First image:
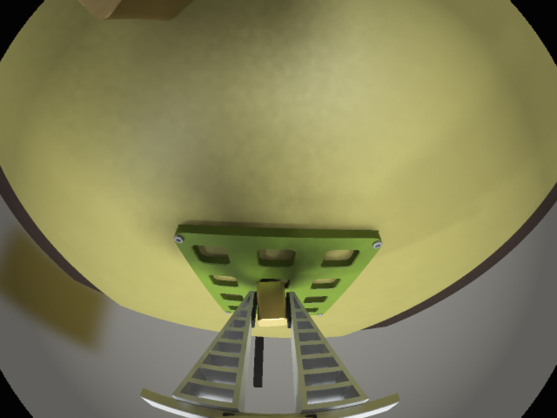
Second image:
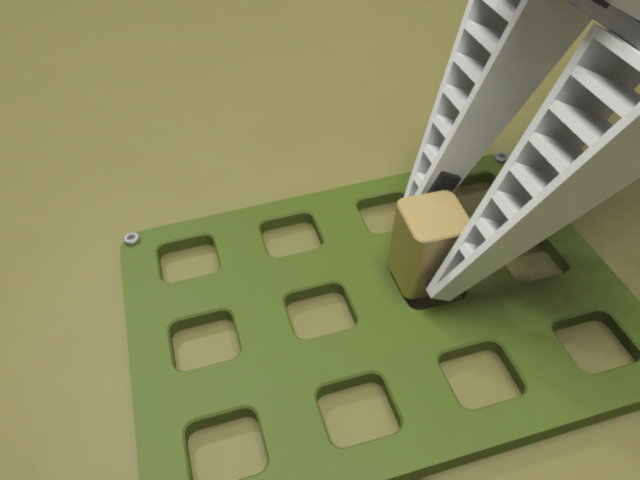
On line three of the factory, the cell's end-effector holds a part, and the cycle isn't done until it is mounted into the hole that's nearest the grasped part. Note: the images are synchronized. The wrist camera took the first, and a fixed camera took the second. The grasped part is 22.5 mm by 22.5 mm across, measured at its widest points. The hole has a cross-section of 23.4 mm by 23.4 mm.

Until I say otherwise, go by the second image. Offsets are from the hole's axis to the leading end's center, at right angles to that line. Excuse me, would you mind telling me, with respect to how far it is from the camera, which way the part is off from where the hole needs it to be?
Too far from the camera

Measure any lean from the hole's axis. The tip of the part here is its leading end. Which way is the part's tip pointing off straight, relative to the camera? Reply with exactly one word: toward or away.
away

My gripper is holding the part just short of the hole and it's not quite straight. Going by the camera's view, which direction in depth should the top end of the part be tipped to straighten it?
Away from the camera

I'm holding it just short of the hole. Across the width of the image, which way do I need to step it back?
To the right.

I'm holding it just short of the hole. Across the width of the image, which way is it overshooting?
To the left.

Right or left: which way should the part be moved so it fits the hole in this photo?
right

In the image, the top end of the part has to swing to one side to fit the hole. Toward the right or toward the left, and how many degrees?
Toward the left, 4.8°

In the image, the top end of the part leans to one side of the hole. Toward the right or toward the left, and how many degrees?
Toward the right, 4.8°

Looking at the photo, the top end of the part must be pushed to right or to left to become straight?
left
